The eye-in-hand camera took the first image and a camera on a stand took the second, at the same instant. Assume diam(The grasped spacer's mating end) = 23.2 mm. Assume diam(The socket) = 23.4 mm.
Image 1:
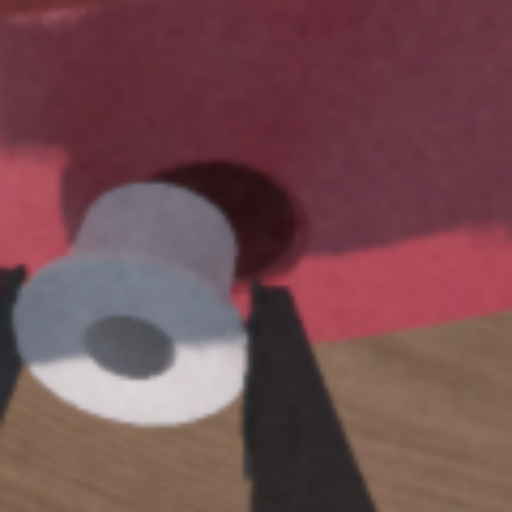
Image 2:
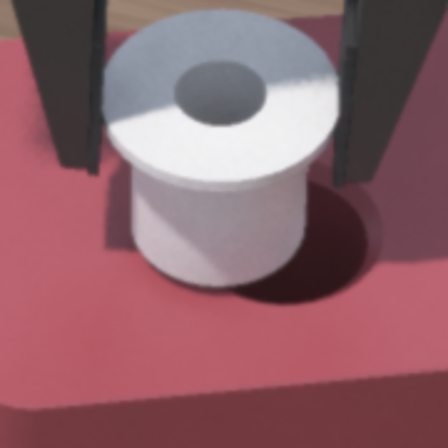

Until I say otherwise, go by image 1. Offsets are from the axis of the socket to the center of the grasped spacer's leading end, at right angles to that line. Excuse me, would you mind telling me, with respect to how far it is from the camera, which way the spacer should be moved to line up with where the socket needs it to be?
Nearer the camera

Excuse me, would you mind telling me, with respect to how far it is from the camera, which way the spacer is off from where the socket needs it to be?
Too far from the camera

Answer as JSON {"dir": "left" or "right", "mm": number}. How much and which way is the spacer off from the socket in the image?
{"dir": "left", "mm": 8.4}

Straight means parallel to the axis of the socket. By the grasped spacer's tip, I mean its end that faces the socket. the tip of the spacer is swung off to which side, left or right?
right
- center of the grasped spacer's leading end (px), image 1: (158, 243)
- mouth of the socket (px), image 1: (218, 230)
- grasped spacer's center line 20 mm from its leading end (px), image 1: (135, 326)
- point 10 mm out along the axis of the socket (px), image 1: (213, 269)
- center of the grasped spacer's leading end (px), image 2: (218, 221)
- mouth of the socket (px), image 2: (282, 229)
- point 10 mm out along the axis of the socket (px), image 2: (286, 179)
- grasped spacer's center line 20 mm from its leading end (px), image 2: (220, 117)
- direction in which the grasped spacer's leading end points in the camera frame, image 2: [-0.08, 0.71, 0.70]
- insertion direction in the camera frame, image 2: [-0.11, 0.71, 0.70]
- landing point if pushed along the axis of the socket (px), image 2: (217, 234)
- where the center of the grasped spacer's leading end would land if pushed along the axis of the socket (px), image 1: (160, 234)
